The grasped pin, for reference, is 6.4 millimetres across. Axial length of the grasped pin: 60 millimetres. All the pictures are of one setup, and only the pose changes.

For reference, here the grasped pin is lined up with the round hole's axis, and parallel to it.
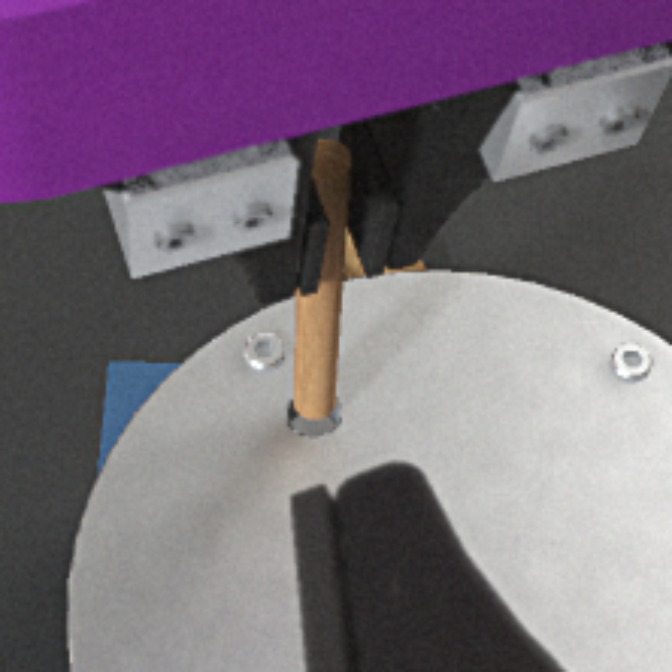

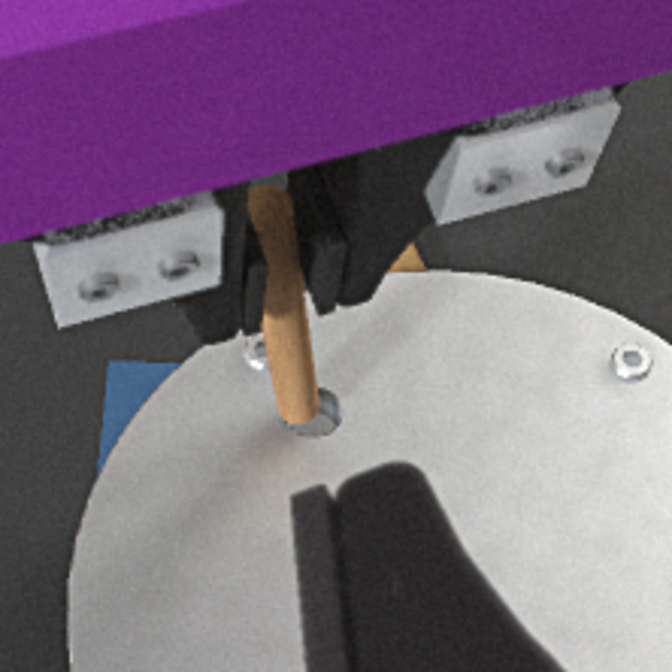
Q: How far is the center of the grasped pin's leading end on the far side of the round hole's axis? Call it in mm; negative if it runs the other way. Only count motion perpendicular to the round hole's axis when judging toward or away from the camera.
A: -1.0

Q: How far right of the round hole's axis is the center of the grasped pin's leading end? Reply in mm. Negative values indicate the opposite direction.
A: -2.4

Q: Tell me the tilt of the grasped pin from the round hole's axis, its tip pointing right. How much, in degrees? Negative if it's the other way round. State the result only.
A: 4

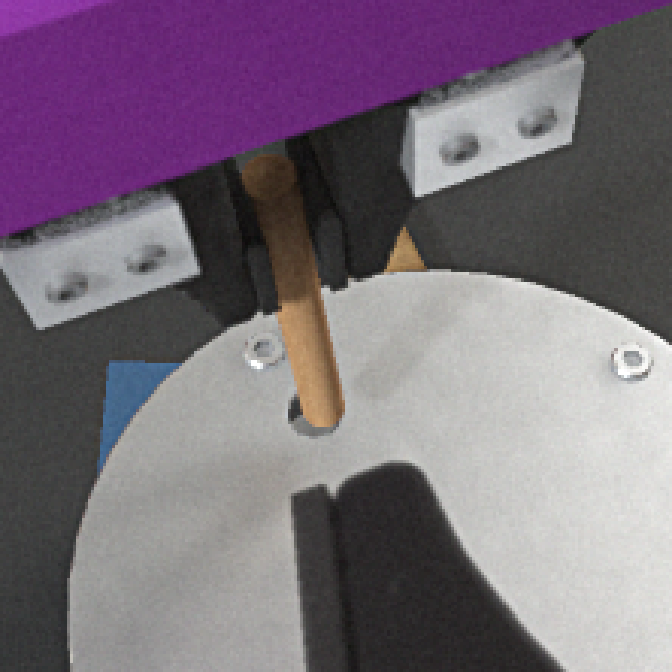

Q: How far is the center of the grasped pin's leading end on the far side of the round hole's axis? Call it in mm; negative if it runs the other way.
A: -4.3

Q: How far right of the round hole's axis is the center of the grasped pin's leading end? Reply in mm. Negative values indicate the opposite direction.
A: 1.5

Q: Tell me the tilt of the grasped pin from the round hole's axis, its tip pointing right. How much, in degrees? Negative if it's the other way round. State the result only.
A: 8

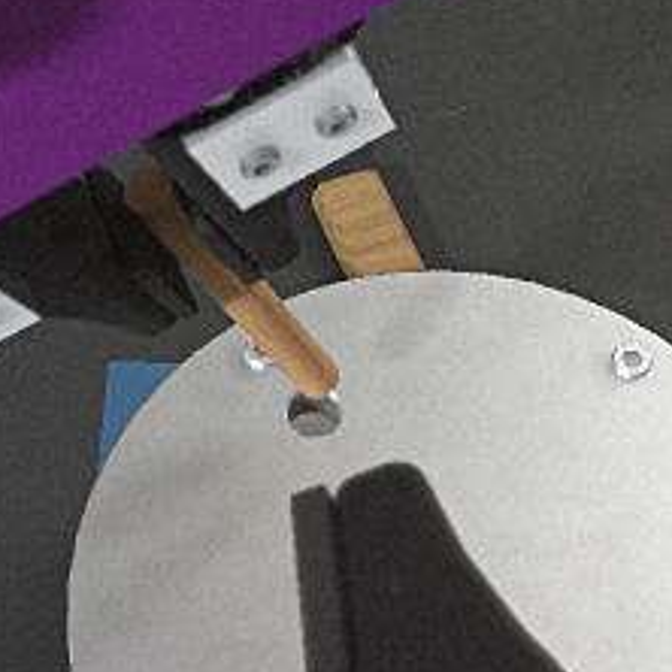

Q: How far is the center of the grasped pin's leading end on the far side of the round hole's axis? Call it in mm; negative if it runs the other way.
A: -2.1

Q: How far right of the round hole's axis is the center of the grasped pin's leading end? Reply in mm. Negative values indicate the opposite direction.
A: 0.4

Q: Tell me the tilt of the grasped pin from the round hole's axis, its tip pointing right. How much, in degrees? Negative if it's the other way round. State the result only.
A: 20

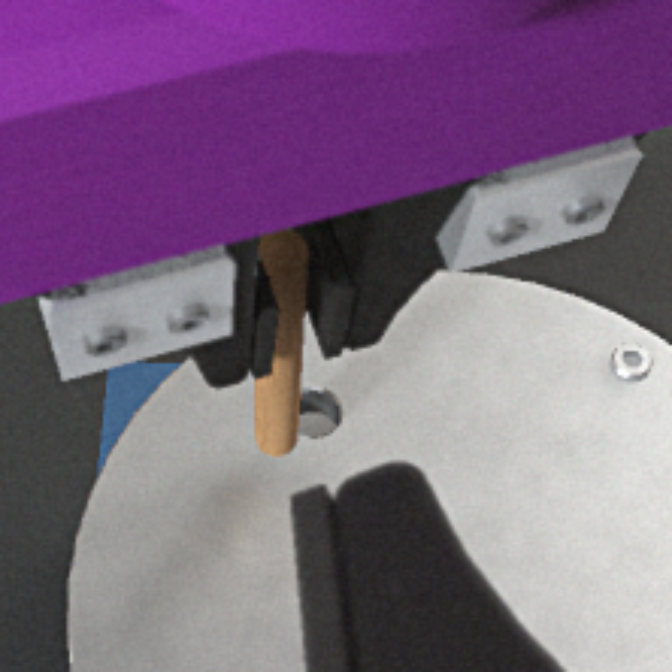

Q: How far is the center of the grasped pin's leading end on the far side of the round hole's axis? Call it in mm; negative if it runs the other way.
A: -8.1

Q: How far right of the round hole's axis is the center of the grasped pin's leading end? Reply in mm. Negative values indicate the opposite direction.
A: -5.5

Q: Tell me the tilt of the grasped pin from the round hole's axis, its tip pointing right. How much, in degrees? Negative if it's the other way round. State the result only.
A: -1

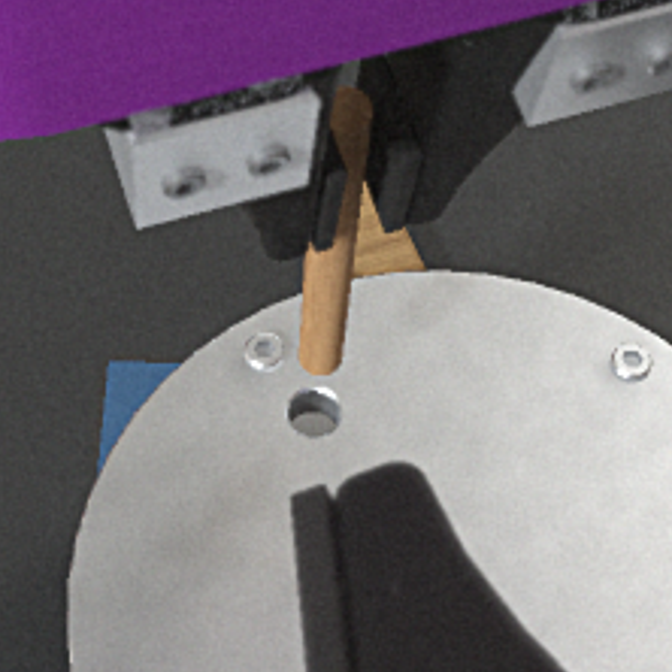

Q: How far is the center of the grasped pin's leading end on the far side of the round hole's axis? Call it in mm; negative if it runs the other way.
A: -0.5

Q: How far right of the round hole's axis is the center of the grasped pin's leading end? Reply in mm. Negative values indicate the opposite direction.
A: 0.6

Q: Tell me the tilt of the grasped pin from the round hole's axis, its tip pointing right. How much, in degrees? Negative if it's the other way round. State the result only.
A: -1

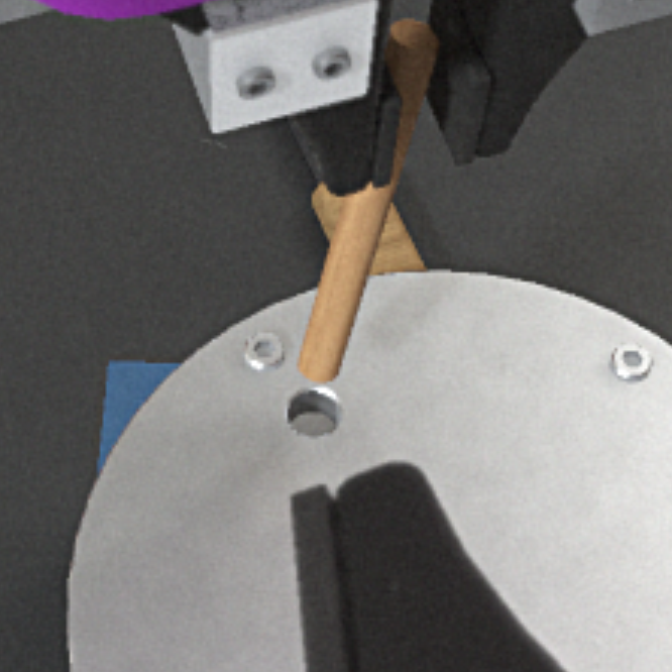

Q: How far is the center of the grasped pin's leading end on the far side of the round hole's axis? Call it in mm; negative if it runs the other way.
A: 1.7

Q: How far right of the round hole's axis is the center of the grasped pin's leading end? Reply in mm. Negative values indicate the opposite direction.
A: 0.4

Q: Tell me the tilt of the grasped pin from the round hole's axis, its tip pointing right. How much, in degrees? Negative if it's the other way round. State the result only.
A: -10

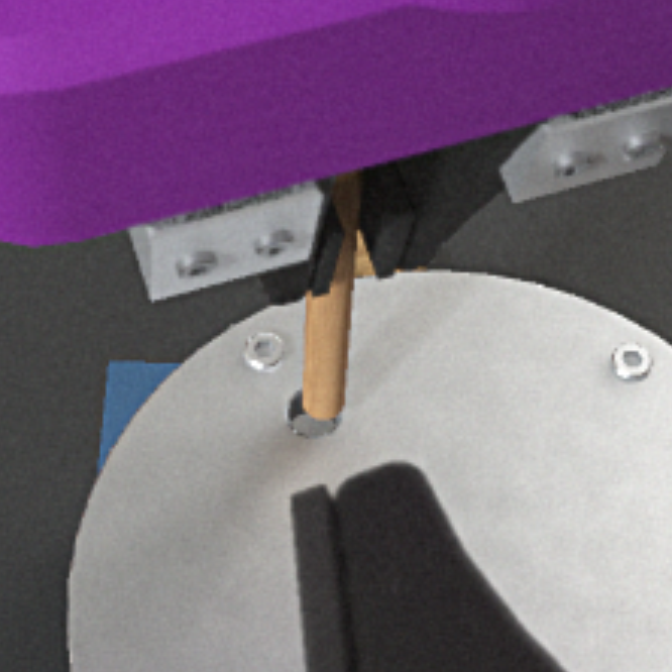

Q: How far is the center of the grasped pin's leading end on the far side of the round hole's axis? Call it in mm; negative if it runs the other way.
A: -0.4

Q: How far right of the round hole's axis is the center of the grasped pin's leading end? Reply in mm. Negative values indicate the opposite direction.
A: 1.4

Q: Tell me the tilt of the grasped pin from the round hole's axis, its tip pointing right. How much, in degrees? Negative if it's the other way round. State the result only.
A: 0
